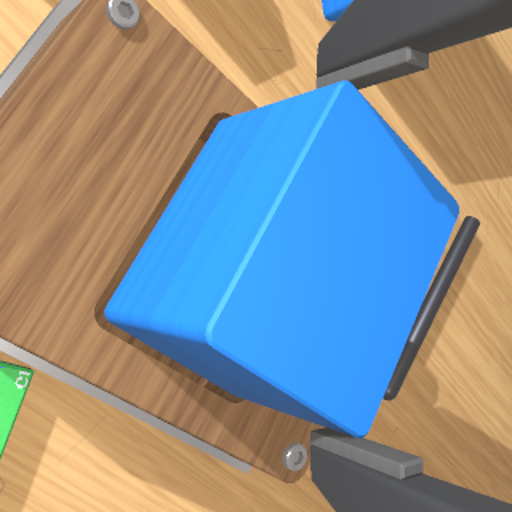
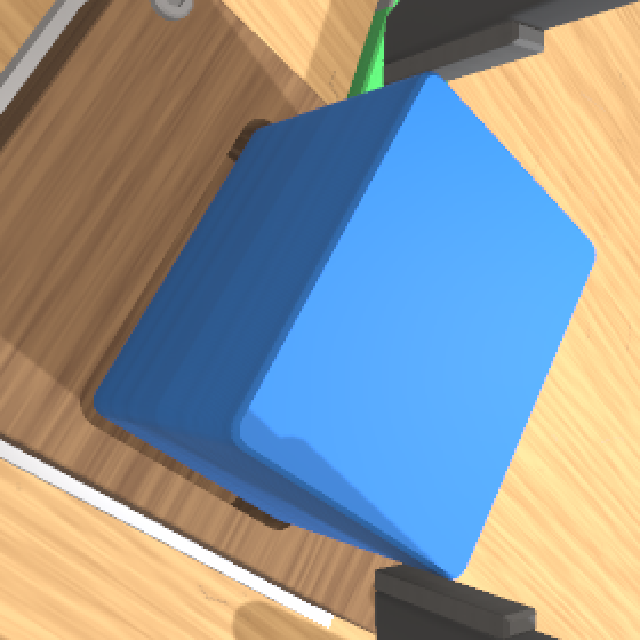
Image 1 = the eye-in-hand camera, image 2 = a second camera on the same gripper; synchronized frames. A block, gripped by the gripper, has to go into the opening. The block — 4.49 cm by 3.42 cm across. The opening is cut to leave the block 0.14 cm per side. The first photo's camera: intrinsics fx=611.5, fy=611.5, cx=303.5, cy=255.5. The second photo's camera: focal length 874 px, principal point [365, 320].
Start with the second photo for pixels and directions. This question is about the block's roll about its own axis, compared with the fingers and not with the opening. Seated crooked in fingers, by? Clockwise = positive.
+32°
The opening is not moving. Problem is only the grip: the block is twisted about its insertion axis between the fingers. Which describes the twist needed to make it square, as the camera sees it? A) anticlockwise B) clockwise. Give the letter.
A
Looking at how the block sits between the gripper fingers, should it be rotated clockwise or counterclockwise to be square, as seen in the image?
Counterclockwise
